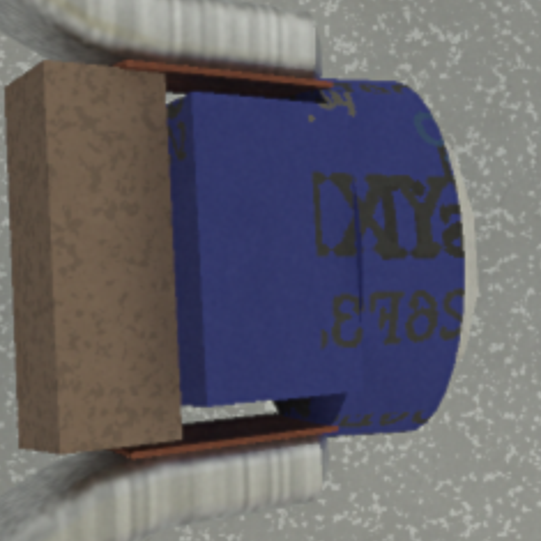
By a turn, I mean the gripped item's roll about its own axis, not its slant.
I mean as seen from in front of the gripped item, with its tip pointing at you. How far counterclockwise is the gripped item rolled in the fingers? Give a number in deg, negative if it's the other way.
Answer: -5

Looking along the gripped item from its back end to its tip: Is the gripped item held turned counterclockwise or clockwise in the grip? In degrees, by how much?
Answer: 5 degrees counterclockwise

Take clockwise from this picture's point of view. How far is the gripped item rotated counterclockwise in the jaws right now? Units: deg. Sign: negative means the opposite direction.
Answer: 5

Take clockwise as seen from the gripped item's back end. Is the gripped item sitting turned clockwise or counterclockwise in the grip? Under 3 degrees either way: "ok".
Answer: counterclockwise
